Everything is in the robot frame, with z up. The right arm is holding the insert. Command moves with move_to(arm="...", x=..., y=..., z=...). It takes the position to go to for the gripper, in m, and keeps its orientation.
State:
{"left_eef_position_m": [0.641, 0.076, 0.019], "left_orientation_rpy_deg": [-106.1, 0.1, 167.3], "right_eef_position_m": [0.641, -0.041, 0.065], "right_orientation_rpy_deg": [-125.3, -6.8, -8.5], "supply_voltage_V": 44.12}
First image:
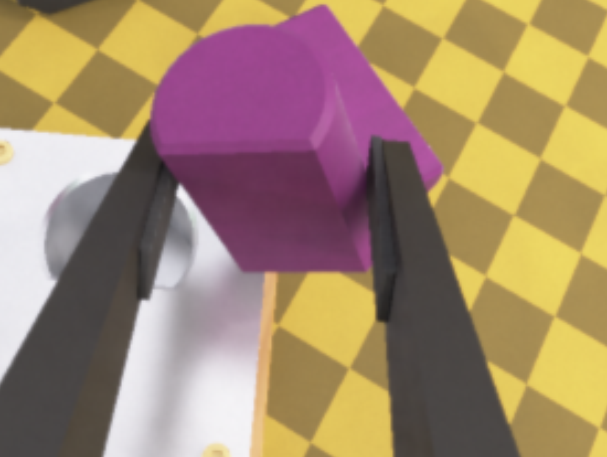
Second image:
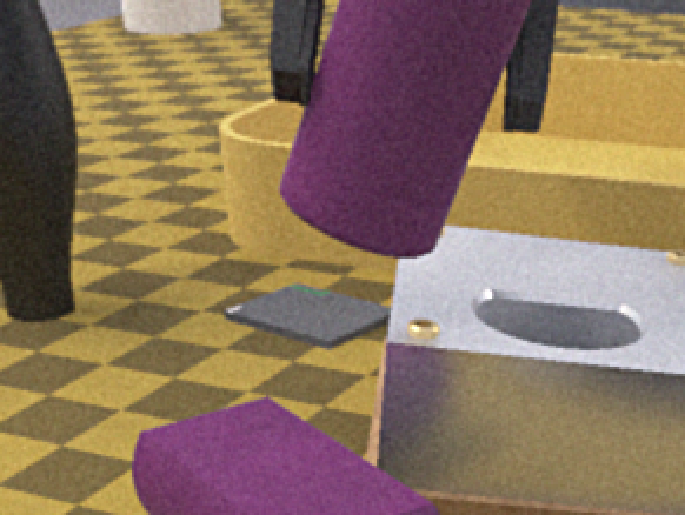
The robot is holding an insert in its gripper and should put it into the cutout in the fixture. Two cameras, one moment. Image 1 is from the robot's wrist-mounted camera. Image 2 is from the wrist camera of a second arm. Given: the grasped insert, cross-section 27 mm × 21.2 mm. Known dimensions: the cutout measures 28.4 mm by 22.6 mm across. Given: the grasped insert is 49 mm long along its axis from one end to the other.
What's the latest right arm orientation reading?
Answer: [-125.3, -6.8, -8.5]
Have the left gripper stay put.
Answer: move_to(arm="left", x=0.641, y=0.076, z=0.019)
